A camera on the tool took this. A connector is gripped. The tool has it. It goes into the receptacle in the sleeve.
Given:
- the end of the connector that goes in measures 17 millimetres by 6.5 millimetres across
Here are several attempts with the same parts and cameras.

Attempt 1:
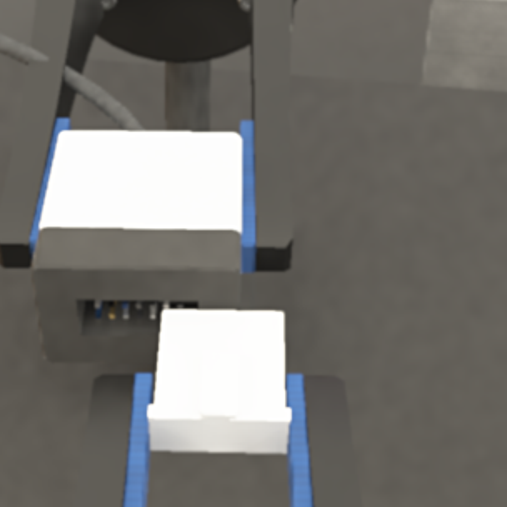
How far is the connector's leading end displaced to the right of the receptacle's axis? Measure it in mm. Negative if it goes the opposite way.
12.3

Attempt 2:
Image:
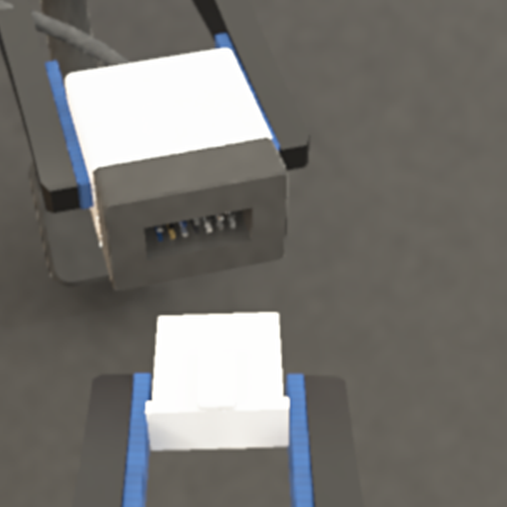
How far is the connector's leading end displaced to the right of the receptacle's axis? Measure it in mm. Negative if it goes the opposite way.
-2.2
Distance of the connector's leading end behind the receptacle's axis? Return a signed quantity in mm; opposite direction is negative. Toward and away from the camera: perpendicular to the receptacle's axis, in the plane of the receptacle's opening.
-1.2
